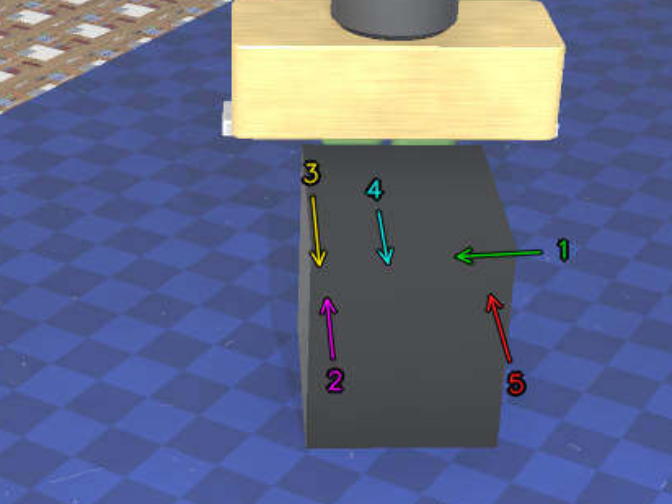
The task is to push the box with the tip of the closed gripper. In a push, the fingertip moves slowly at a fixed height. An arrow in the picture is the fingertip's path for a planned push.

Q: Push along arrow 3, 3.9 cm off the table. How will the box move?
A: It slides, and turns counterclockwise by about 5° (seen from above).
